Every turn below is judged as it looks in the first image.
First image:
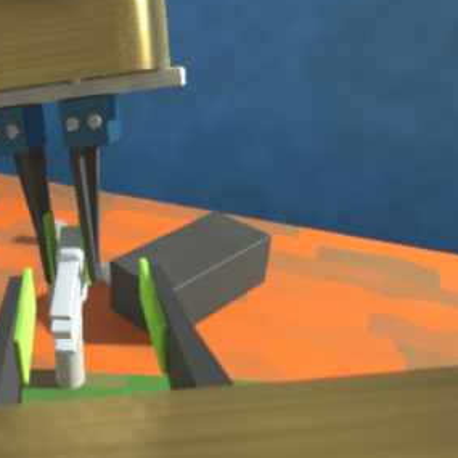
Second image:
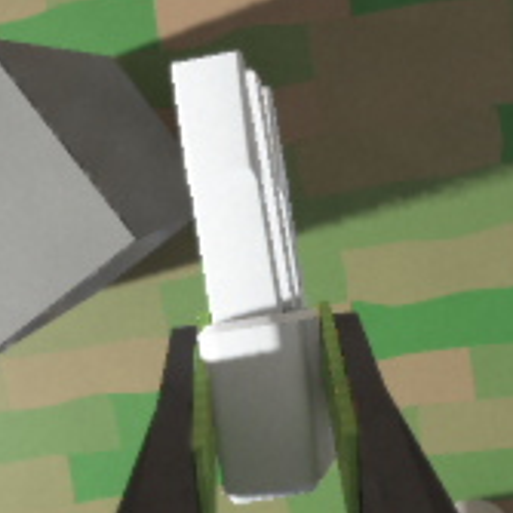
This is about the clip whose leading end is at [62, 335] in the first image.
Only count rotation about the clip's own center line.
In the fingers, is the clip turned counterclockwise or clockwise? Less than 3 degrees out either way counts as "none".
Clockwise
